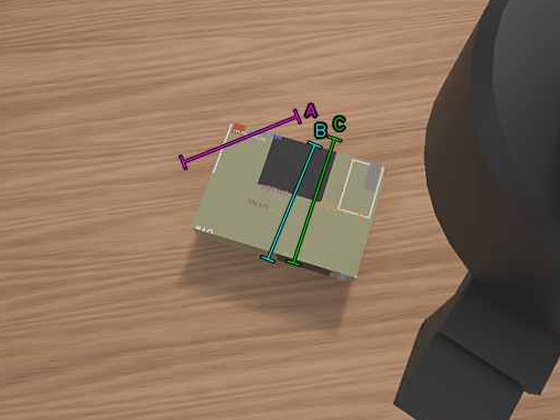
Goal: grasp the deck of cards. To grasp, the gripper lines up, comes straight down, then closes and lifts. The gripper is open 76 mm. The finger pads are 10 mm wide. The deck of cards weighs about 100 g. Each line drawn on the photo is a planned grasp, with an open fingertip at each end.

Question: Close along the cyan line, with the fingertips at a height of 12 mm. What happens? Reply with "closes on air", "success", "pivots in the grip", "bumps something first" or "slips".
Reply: success
